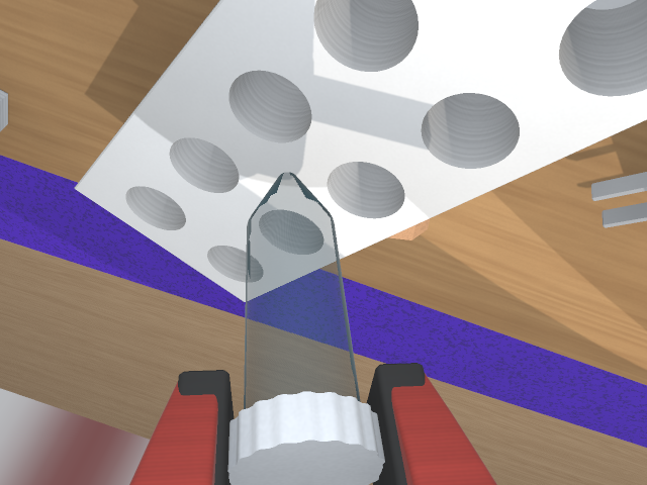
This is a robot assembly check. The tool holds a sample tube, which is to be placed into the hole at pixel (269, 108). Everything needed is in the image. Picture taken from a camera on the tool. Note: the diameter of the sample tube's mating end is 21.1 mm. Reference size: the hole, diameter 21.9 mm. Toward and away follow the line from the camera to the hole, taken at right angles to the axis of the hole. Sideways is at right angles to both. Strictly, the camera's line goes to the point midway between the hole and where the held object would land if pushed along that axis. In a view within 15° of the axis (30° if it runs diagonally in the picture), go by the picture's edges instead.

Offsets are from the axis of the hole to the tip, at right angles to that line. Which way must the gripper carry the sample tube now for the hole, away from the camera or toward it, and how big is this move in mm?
Toward the camera, 12.7 mm.
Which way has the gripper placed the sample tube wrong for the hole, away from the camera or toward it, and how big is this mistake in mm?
Away from the camera, 12.7 mm.
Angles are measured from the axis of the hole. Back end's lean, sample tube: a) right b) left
a
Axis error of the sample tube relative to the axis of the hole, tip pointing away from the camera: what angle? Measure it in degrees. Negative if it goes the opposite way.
14.2
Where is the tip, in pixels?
[287, 179]
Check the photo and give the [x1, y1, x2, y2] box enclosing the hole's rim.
[229, 70, 311, 142]
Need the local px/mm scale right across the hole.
4.1
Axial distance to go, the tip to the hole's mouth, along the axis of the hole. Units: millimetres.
7.4 mm
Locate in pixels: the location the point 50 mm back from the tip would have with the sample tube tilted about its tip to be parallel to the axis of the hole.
[214, 344]
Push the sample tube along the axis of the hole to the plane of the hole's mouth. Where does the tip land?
[295, 161]
